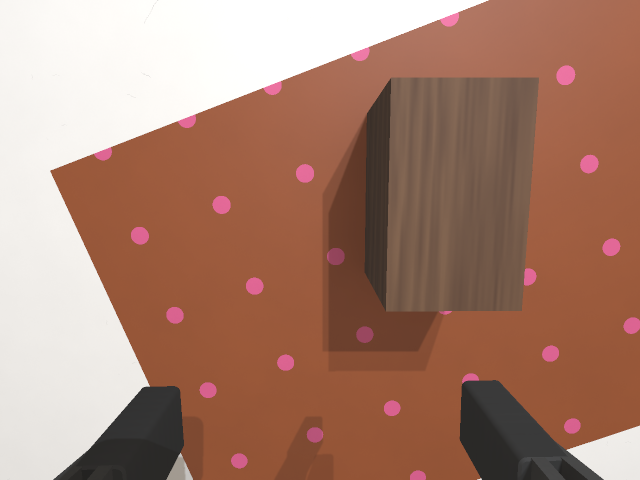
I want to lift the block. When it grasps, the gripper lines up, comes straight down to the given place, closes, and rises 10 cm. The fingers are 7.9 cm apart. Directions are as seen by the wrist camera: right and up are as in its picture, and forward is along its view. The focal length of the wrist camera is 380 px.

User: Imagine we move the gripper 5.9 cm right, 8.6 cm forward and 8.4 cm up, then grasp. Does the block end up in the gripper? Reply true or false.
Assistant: true

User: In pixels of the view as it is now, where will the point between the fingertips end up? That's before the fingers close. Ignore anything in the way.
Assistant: (435, 172)

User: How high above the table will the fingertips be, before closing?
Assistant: 4.1 cm

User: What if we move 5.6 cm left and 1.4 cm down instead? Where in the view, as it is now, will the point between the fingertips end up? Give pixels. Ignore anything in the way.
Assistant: (124, 463)

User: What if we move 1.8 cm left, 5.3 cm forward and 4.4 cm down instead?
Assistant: (278, 460)

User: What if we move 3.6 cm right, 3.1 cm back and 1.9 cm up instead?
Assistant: (499, 392)
